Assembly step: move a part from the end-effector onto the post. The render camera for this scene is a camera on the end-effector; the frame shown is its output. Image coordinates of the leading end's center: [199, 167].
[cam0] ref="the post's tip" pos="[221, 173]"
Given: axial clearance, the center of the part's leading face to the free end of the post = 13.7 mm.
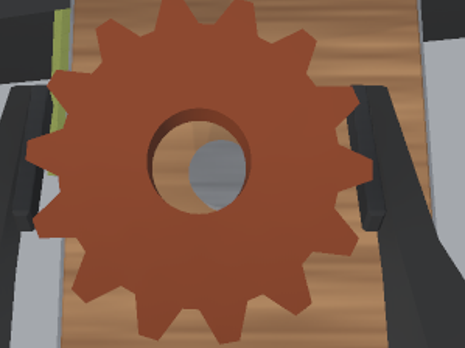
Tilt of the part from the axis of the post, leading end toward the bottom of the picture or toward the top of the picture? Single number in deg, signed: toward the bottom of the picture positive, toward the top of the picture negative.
1
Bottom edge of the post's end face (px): [221, 206]

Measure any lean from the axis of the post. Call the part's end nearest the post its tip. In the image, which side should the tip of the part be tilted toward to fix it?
Right
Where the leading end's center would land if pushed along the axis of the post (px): [202, 173]

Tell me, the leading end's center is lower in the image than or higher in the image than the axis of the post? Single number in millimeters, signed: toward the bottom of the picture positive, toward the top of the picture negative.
0.1
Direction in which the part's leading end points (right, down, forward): [0.00, 0.26, 0.97]
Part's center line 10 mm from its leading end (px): [199, 161]
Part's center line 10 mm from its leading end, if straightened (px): [196, 162]
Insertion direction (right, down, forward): [0.03, 0.25, 0.97]
